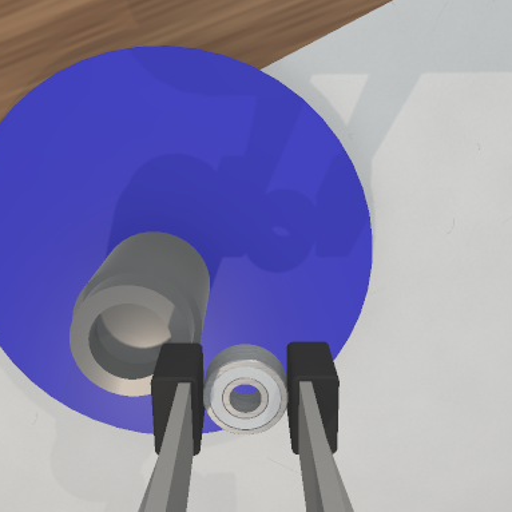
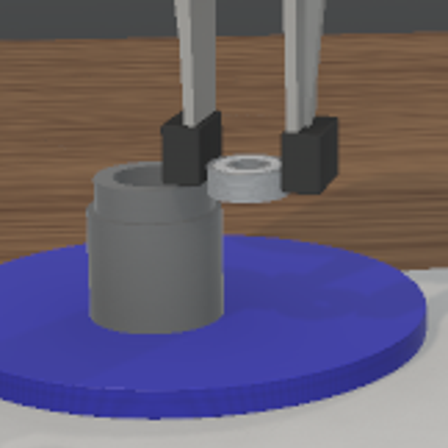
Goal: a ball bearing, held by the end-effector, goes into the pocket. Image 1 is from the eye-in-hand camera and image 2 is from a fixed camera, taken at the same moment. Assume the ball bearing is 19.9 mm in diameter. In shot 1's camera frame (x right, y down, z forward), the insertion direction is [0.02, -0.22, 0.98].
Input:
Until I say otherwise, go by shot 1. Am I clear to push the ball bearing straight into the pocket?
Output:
No. Shift the ball bearing 29.4 mm to the left and 4.0 mm toward the viewer. Then push it straight in.
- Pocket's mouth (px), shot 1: (130, 342)
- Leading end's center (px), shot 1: (245, 381)
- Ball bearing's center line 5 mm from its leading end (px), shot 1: (245, 393)
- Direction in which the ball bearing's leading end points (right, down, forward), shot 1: [0.02, -0.22, 0.98]
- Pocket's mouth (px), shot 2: (153, 176)
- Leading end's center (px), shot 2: (248, 192)
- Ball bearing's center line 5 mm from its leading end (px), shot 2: (248, 171)
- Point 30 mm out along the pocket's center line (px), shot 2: (149, 56)
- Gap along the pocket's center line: 0.3 mm
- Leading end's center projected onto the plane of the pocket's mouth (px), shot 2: (248, 193)
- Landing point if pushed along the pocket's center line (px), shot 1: (245, 380)
